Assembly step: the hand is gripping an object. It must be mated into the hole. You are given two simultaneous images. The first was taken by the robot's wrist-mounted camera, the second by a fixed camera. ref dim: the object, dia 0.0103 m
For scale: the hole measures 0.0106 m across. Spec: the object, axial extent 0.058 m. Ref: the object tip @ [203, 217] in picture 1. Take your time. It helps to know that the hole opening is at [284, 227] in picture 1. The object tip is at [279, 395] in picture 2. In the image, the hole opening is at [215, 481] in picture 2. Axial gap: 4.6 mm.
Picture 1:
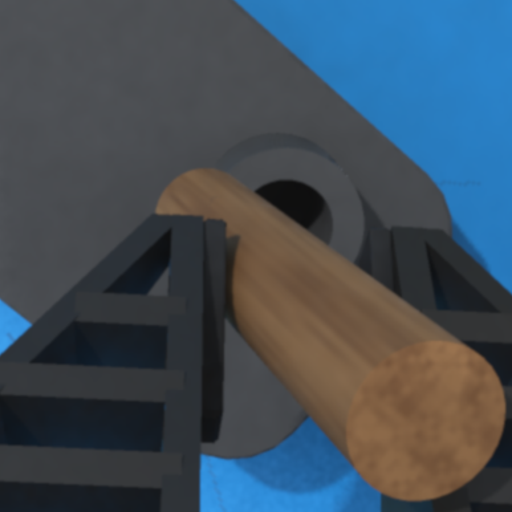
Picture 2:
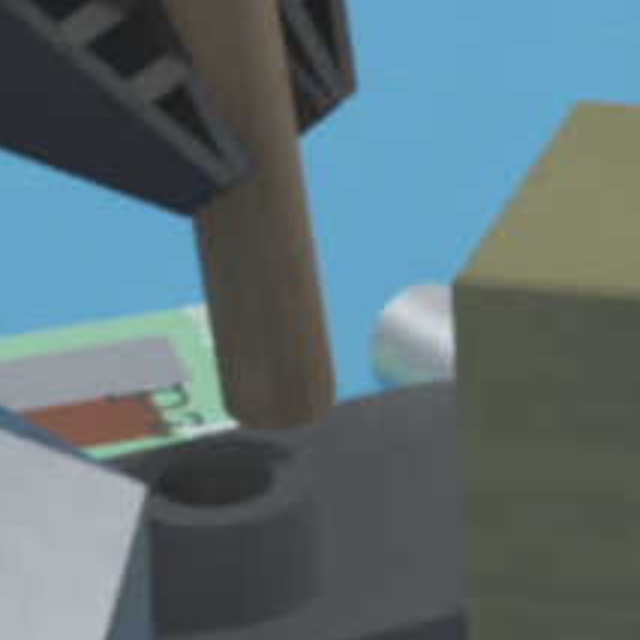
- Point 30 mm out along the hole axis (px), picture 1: [323, 307]
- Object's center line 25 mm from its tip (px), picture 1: [271, 279]
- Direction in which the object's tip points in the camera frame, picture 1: [-0.24, -0.26, 0.94]
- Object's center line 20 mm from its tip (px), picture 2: [249, 210]
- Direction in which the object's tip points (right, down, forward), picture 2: [0.11, 0.84, 0.53]
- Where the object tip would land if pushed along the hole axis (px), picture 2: [282, 442]
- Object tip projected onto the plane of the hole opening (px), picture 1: [201, 207]
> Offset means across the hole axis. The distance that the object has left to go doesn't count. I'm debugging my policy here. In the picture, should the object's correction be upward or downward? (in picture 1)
Downward
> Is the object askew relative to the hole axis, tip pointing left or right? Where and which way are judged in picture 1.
Left
